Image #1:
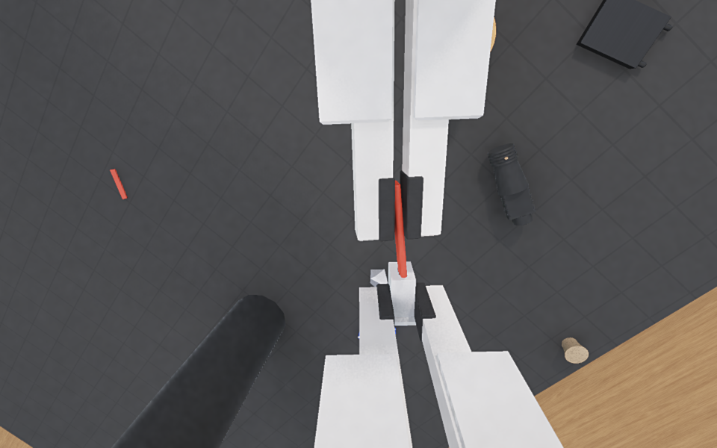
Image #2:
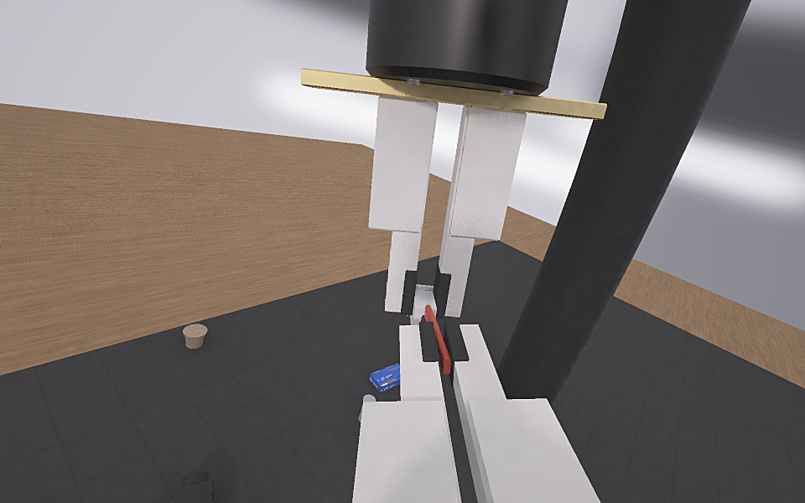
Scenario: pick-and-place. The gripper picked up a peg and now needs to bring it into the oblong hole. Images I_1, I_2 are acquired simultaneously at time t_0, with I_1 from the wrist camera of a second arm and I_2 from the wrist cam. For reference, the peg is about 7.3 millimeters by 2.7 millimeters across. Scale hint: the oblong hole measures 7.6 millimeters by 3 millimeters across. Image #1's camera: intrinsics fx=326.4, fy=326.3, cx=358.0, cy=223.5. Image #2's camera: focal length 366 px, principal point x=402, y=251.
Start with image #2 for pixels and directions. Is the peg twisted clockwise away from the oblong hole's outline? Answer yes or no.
No
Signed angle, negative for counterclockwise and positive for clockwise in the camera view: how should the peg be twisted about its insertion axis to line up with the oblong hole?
6°
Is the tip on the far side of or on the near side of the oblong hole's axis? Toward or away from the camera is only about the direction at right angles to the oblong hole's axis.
Near side
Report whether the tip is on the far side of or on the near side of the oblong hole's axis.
Near side
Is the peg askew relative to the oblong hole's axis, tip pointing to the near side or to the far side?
Near side
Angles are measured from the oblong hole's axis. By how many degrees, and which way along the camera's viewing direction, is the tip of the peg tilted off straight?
2° toward the camera
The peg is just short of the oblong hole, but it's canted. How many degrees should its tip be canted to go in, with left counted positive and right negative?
-5°
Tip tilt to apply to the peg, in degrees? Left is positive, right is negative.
-5°
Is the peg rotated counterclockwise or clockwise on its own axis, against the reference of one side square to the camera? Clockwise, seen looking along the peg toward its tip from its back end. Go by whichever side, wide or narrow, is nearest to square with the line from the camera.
Clockwise
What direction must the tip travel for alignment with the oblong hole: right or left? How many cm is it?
0.25 cm left
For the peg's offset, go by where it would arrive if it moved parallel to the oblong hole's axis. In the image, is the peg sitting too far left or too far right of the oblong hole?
Right
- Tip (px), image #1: x=402, y=273
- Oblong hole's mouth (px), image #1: x=401, y=270
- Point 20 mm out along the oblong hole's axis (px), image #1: x=402, y=229
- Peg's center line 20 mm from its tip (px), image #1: x=398, y=229
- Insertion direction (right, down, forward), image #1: [0.03, 0.91, 0.41]
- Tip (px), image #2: x=427, y=311
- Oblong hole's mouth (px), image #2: x=424, y=322
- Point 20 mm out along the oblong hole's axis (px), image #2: x=427, y=346
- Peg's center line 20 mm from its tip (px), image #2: x=436, y=336
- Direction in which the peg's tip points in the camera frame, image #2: [-0.11, -0.35, 0.93]
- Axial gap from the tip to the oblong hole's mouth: 0.33 cm
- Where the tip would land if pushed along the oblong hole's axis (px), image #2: x=427, y=308
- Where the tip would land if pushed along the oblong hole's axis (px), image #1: x=402, y=280
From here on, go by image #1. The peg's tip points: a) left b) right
b
